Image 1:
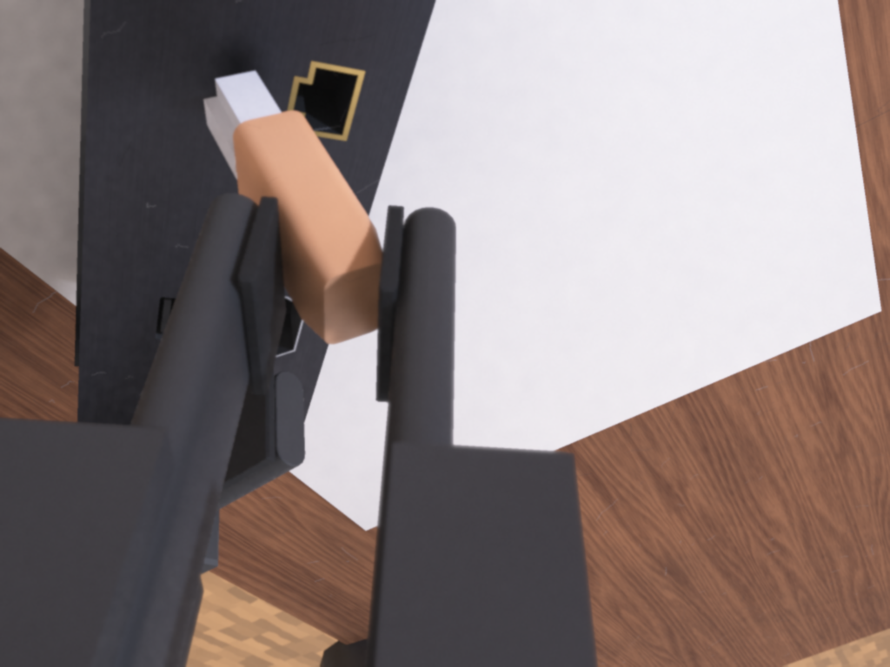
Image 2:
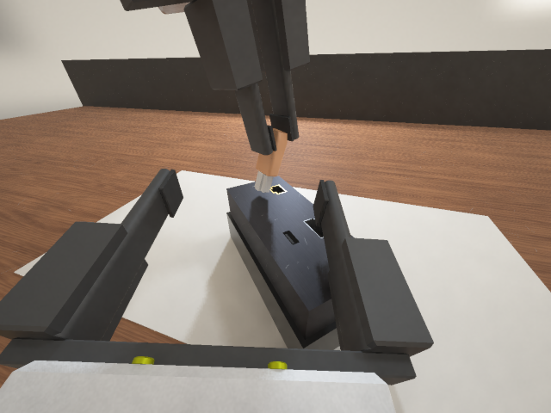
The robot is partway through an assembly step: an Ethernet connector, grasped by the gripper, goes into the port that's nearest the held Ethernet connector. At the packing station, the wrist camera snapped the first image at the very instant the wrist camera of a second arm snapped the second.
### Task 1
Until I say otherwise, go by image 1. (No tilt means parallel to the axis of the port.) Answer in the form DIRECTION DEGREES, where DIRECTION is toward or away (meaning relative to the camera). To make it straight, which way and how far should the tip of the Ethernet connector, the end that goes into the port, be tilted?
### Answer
away 5
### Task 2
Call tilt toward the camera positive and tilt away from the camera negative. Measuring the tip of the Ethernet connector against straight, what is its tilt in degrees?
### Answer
+5°
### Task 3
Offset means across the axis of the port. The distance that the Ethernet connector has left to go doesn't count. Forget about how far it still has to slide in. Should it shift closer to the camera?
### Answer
No
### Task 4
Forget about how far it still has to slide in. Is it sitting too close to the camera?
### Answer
Yes
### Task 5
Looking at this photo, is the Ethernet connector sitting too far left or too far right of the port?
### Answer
It's sitting too far left.
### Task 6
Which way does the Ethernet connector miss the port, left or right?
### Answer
left
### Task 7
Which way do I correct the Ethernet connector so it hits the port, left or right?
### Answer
right
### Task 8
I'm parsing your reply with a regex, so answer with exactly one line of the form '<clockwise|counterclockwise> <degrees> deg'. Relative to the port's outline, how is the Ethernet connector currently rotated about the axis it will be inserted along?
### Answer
counterclockwise 13 deg
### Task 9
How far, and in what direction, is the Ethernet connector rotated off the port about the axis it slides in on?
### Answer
13 degrees counterclockwise
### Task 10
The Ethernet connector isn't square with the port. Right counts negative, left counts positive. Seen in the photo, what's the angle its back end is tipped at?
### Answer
-18°
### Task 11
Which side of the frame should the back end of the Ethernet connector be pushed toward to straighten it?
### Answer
Left
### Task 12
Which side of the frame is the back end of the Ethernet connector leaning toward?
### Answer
Right
